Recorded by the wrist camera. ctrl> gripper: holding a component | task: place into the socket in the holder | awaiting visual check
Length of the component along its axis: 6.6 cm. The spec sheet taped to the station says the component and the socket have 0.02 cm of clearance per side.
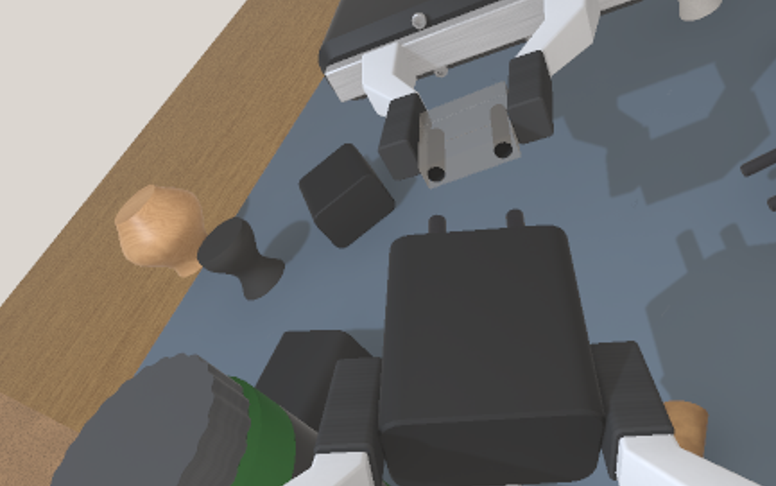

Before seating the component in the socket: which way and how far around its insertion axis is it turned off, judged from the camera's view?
clockwise 18°

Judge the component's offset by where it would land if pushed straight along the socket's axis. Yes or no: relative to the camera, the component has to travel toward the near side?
Yes

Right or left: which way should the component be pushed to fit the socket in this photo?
It should be pushed to the left.

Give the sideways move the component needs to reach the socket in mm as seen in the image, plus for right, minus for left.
-0.7 mm

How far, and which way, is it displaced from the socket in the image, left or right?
0.7 mm right
